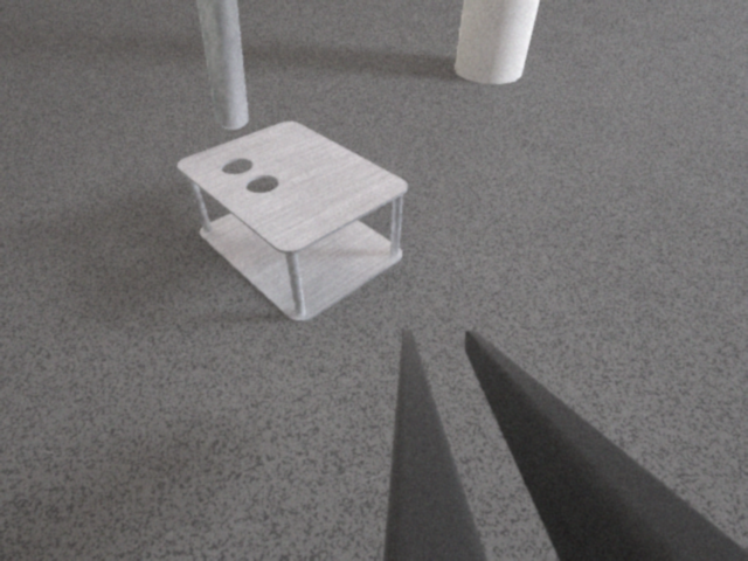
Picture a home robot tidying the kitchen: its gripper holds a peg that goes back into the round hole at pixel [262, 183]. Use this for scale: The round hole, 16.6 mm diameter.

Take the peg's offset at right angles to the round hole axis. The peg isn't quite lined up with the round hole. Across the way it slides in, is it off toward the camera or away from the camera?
away

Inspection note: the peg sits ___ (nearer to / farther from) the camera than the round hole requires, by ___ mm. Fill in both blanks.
Farther from, 17 mm

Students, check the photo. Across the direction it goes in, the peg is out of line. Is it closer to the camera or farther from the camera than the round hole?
Farther

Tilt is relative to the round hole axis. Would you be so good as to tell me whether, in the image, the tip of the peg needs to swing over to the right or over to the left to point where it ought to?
It needs to swing 5° over to the right.

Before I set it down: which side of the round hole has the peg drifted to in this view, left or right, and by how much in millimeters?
Left, 8 millimeters

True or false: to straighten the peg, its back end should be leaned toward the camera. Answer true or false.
false

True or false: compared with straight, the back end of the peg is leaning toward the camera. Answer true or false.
true
